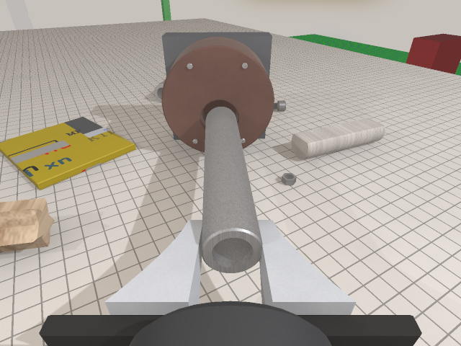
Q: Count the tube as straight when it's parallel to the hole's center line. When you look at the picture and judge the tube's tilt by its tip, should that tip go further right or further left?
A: The tip should go further right.
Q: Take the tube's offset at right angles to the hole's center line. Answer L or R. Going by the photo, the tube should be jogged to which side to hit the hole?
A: L
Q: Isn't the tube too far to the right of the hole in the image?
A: Yes
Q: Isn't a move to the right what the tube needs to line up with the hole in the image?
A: No
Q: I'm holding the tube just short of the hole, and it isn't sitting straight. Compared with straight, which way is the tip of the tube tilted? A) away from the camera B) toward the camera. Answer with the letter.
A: A
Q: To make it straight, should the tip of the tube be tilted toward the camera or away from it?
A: The tip should be tilted 2° toward the camera.
